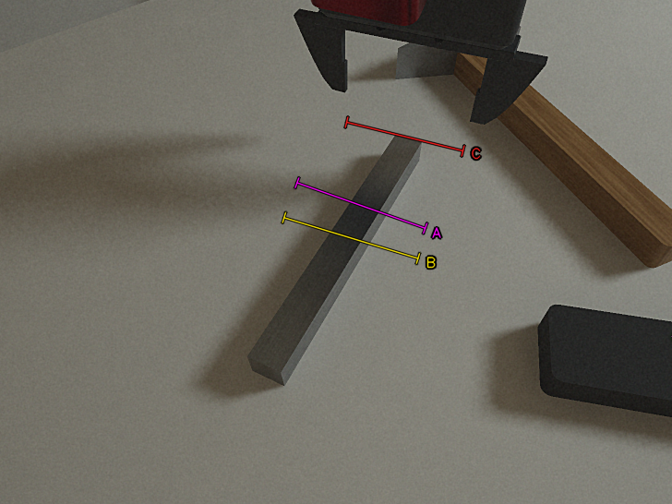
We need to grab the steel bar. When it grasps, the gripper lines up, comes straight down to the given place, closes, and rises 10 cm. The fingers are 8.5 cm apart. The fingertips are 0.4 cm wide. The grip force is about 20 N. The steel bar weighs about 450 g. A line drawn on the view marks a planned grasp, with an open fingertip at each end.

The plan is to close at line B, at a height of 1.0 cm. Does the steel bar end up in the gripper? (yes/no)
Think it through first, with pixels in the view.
Open fingertips: (284, 217) and (418, 258)
Way in: clear.
The fingers overlap it by 0.6 cm from their tips.
Width at the pads: 1.8 cm
Once gripped, the pads press on it head-on.
Weight: about 450 g
Center of mass: (348, 241), 0.1 cm horizontally from the middle of where it's gripped
The pads can hold that.
Answer: yes
